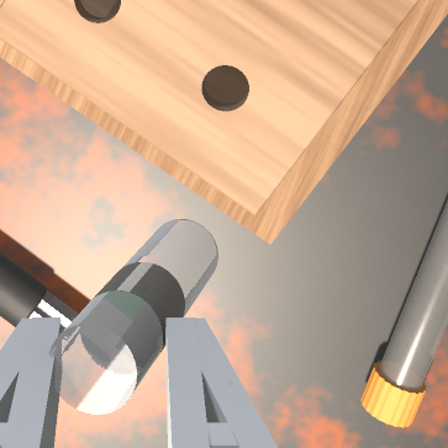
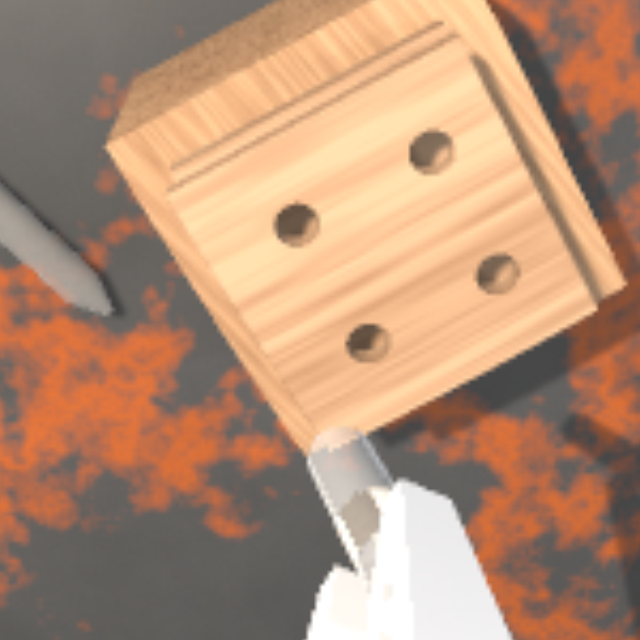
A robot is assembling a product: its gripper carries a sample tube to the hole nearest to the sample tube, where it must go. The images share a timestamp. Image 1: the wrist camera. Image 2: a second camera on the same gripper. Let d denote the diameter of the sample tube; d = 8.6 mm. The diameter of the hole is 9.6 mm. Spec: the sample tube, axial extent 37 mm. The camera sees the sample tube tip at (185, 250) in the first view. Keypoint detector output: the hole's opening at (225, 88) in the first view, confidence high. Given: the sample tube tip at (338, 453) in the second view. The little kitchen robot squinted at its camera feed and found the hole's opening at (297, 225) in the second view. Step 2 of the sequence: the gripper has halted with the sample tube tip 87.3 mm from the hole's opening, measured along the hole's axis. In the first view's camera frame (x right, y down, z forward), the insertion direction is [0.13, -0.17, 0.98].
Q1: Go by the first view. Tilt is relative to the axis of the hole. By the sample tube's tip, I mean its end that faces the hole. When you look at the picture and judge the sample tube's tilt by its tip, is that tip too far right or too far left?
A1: The tip is too far right.
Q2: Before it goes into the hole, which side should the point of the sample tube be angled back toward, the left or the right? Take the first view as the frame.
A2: It should be angled back toward the left.
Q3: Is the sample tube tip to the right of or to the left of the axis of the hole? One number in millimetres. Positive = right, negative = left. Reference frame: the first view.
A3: 0.0
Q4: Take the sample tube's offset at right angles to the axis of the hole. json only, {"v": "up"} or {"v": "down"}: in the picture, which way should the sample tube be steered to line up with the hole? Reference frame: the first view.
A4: {"v": "down"}
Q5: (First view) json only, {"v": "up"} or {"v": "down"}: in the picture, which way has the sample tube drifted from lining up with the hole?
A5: {"v": "up"}
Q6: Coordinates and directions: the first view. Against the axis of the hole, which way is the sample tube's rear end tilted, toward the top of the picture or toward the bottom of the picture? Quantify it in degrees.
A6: Up, 5°
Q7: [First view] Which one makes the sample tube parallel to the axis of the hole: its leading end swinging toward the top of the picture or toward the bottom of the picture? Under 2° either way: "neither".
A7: Up
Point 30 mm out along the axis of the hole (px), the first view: (215, 130)
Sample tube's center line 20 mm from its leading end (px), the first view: (141, 306)
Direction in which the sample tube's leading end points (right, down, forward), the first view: [0.27, -0.09, 0.96]
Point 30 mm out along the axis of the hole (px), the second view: (305, 282)
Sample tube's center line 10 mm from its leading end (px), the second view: (356, 488)
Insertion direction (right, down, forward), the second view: [-0.12, -0.18, 0.98]
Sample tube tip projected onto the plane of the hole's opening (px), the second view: (302, 227)
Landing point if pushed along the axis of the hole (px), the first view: (225, 82)
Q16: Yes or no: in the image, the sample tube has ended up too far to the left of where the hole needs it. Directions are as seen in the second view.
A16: No
